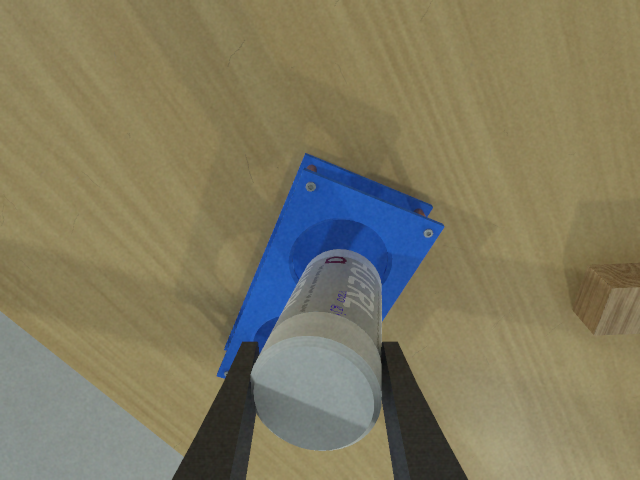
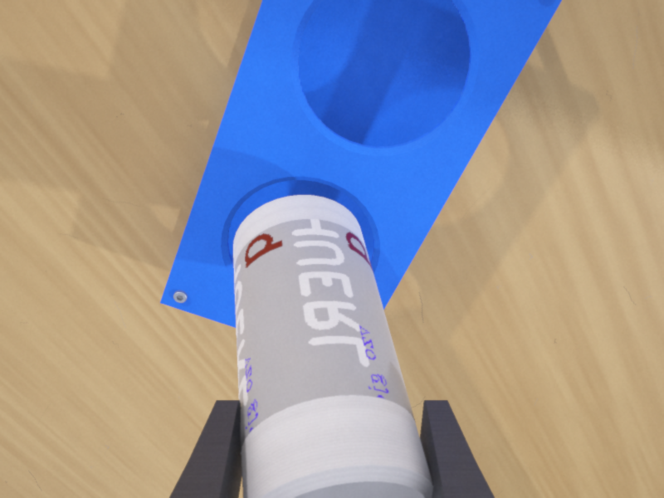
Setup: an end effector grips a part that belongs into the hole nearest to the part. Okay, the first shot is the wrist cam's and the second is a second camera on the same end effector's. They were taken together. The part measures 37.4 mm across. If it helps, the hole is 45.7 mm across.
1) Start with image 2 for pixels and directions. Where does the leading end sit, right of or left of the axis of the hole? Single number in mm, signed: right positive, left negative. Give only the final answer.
-1.1
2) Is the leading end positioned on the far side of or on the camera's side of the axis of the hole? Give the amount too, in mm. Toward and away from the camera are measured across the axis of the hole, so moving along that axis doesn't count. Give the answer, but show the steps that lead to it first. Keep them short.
Image 2: leading end at (297, 241), hole at (300, 250)
Image 1: leading end at (341, 285), hole at (340, 263)
Let g be the gap along the axis, d the offset away from image 2's camera, and s the offset to the right in image 2
s ≈ -1.1 mm
In image 2 it looks -2.4 mm out along the axis: 0.5 g + 0.87 d + 0.01 s = -2.4
In image 1 it looks 10.3 mm out along the axis: 0.55 g - 0.82 d - 0.17 s = 10.3
Solving: g = 7.7 mm, d = -7.2 mm
Answer: camera's side, 7.2 mm
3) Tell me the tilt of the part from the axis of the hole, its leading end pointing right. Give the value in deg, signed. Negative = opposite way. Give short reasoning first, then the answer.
Leading end at (297, 241)
50 mm back along its center line: (320, 386)
If it were straight, that would be at (285, 353)
The difference has a component of 38.9 px right
At about 4.46 px/mm, that's 38.9 / 4.46 = 8.7 mm
Its tail end leans asin(8.7 / 50) = 10° that way, so its leading end points left
Answer: -10
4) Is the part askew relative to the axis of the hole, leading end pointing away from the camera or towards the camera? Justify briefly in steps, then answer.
Leading end at (297, 241)
50 mm back along its center line: (320, 386)
If it were straight, that would be at (285, 353)
The difference has a component of 36.3 px away from the camera
At about 3.41 px/mm, that's 36.3 / 3.41 = 10.6 mm
Its tail end leans asin(10.6 / 50) = 12° that way, so its leading end points towards the camera
Answer: towards
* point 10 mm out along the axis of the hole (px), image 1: (341, 275)
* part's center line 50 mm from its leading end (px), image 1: (327, 341)
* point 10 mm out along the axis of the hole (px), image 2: (299, 267)
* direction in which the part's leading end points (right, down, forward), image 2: [-0.15, -0.68, 0.72]
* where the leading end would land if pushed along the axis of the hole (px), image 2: (299, 229)
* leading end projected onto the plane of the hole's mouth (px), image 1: (340, 276)
